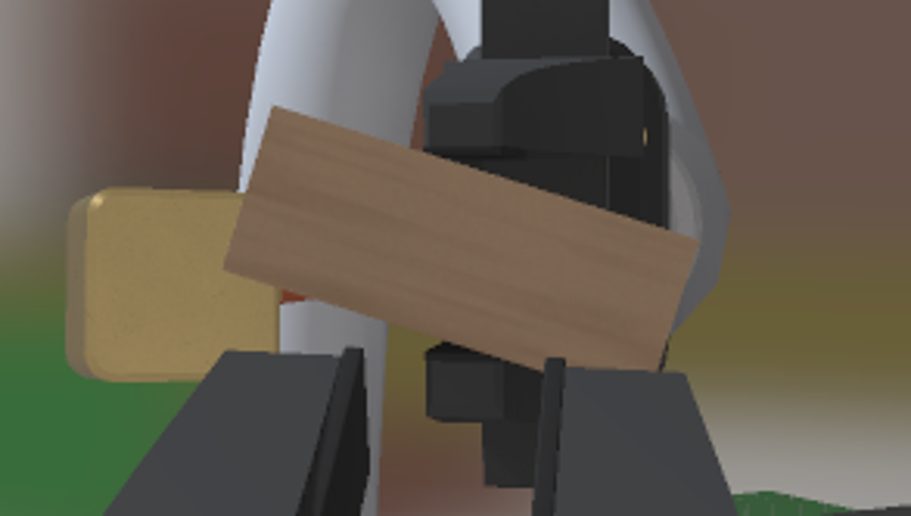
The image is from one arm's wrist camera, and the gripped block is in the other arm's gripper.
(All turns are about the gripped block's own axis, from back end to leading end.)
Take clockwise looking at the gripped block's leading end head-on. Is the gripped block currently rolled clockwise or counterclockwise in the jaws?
Clockwise
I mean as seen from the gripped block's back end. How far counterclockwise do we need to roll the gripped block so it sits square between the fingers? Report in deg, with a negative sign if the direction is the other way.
-18
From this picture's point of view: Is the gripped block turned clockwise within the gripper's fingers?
Yes
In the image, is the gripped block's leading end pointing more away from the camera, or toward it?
Toward
